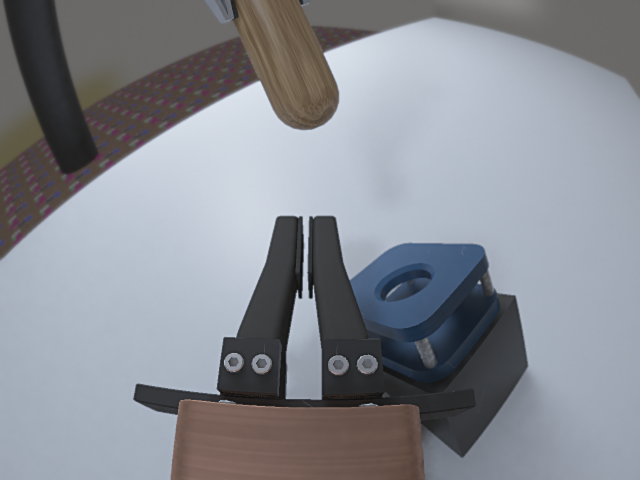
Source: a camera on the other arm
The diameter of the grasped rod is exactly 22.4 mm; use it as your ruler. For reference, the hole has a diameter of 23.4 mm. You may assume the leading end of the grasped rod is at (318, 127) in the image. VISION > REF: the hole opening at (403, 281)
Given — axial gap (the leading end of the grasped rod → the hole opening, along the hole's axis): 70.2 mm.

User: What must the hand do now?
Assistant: Tilt the grasped rod's rear end 4 deg left and 3 deg away from the camera, pivoting on its tip. Shift the grasped rod 0.0036 m right and 0.0148 m away from the camera. Then guide it straight in.
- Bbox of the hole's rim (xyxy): [378, 265, 430, 298]
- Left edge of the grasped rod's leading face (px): (311, 129)
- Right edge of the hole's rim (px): (428, 269)
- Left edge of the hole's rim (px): (378, 292)
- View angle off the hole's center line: 62 deg
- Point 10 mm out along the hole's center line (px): (395, 261)
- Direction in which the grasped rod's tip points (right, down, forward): [0.39, 0.87, 0.32]
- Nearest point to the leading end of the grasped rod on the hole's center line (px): (328, 124)
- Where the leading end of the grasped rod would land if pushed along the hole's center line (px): (402, 301)
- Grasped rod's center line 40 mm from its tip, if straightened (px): (263, 27)
